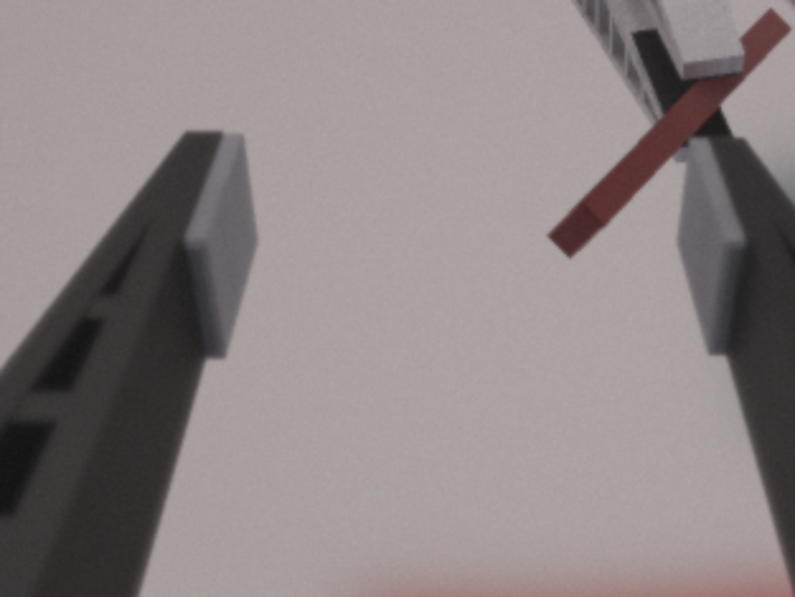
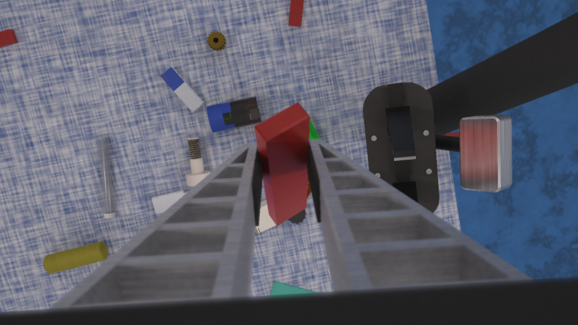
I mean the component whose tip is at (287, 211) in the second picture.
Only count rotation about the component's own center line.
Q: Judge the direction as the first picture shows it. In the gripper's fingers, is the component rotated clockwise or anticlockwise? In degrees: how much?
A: 30.5° clockwise
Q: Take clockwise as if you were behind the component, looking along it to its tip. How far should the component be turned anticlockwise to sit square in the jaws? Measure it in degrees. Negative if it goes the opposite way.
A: -30.5
